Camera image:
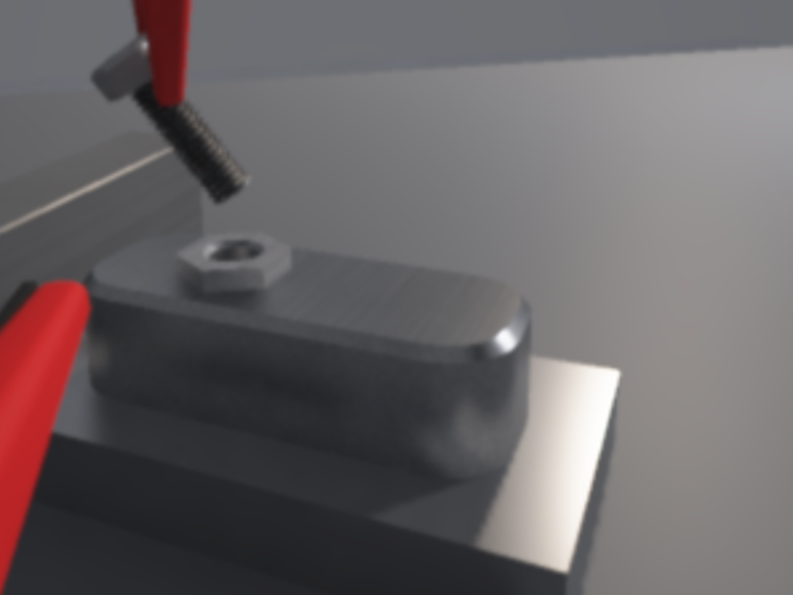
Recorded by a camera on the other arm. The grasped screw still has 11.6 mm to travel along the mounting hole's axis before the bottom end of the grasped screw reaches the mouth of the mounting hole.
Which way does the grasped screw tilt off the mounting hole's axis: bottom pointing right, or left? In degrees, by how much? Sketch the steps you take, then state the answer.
Bottom at (232, 190)
30 mm back along its center line: (126, 56)
If it were straight, that would be at (226, 22)
The difference has a component of 101.6 px left
At about 5.98 px/mm, that's 101.6 / 5.98 = 17.0 mm
Its top leans asin(17.0 / 30) = 35° that way, so its bottom points right
=> 35° right
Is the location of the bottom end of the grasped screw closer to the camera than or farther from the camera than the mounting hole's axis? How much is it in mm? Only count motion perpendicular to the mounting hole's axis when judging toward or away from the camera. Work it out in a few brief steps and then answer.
Bottom at (232, 190), mounting hole at (233, 250)
Gap along the axis ≈ 11.6 mm
Pushed straight in, it lands at (234, 253)
Its miss has a component of 2.8 px closer to the camera
Scale that way ≈ 1.95 px/mm
Offset = 2.8 / 1.95 = 1.4 mm
=> 1.4 mm closer
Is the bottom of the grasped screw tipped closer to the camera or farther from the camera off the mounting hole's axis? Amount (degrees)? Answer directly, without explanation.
2° farther
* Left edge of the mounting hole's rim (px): (207, 251)
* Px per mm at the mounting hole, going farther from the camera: 1.9
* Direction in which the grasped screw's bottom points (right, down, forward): [0.56, 0.78, 0.26]
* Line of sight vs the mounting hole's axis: 70°
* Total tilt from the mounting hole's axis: 35°
